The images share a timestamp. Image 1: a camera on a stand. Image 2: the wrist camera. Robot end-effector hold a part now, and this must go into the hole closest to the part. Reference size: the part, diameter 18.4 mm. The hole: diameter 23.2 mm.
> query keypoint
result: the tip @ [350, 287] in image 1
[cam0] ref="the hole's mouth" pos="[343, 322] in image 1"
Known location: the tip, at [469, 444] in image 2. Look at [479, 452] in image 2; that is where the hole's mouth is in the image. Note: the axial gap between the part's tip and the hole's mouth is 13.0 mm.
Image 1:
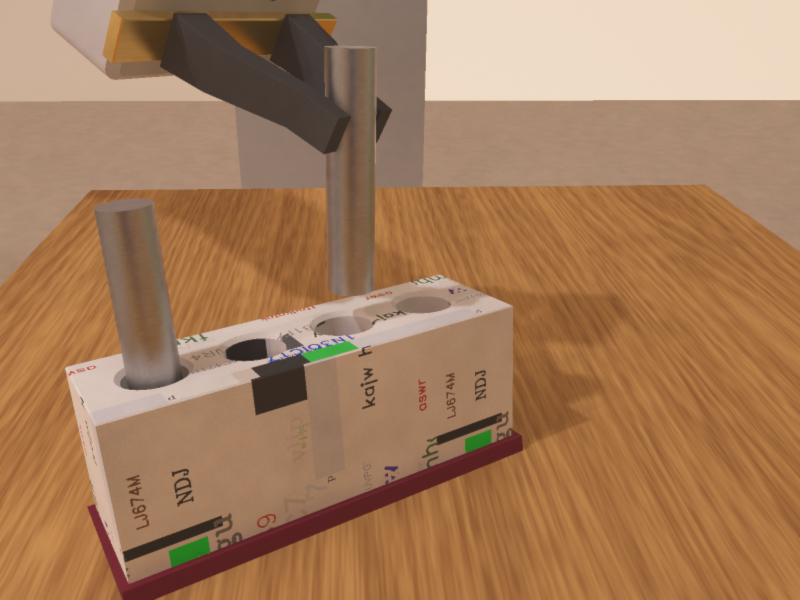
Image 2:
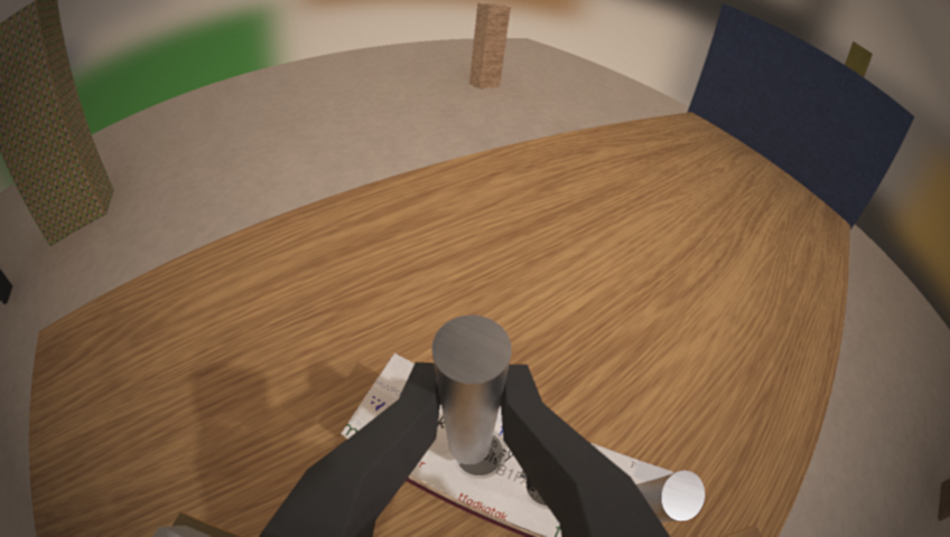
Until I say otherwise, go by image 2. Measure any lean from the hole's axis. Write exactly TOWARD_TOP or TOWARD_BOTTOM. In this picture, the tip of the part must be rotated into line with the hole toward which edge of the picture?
TOWARD_TOP
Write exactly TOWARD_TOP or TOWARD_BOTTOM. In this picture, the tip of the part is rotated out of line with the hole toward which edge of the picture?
TOWARD_BOTTOM
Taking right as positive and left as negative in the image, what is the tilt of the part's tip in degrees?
2°
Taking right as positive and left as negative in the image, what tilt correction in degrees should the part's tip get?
-2°
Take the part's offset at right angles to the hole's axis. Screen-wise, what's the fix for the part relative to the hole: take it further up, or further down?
Take it further down on the screen.
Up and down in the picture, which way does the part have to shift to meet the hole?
Down
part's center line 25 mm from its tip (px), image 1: [350, 225]
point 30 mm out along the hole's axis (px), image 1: [337, 249]
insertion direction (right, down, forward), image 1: [0.05, 0.93, 0.35]
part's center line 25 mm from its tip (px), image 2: [469, 429]
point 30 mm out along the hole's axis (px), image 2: [483, 439]
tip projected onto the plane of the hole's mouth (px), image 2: [468, 449]
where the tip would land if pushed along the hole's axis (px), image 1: [353, 318]
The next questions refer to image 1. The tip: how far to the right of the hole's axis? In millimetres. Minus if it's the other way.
3.9
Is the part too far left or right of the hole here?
right
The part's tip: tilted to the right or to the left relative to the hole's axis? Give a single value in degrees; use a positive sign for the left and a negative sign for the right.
4
